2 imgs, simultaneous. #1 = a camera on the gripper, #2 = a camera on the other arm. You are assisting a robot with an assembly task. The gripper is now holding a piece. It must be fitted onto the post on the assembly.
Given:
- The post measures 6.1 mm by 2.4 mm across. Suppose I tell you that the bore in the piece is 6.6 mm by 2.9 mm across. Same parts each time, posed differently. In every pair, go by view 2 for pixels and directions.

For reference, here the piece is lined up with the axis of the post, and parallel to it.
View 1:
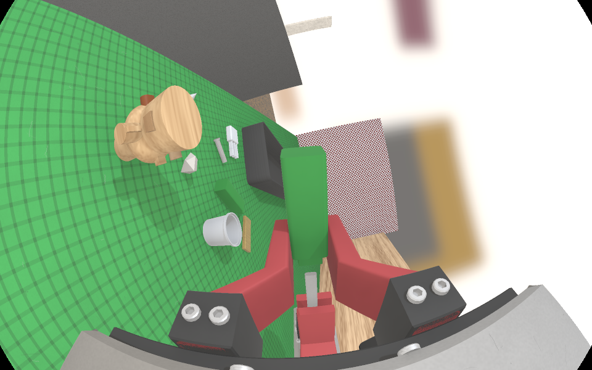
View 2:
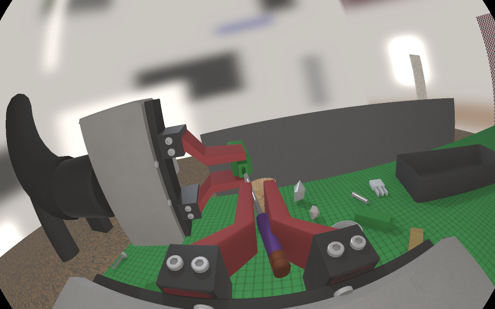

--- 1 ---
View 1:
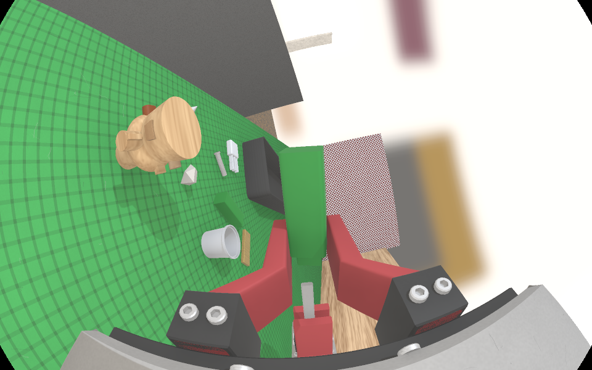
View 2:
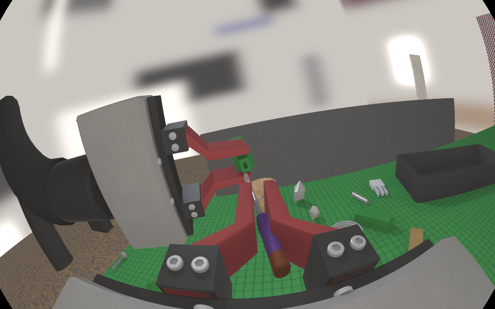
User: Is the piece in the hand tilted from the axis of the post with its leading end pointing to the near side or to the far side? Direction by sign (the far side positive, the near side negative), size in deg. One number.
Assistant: 0.0

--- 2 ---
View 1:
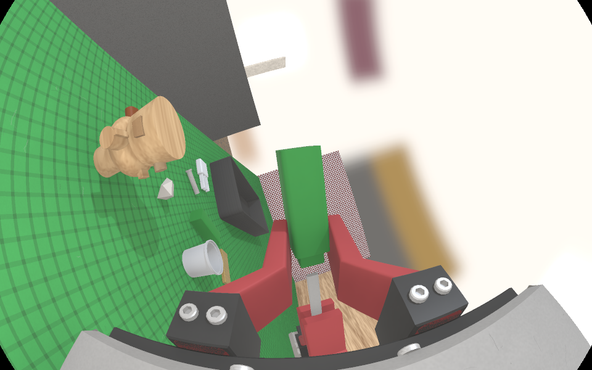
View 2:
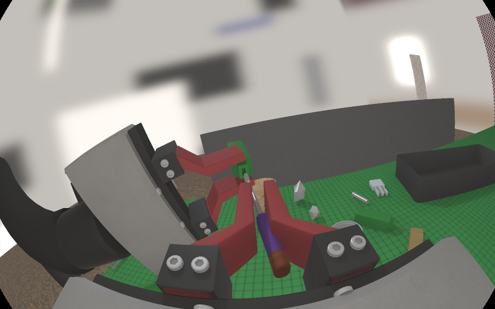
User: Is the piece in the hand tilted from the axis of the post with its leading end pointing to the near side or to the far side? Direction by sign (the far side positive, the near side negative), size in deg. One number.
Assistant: 0.0
